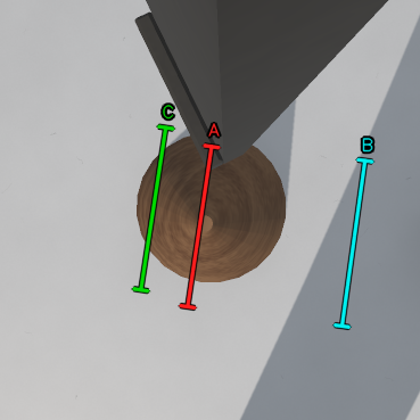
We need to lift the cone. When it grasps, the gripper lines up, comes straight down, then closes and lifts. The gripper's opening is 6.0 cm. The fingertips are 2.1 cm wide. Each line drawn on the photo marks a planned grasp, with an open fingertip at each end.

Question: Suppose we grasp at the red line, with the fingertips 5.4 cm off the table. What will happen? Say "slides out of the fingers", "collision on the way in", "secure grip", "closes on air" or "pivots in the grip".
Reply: secure grip
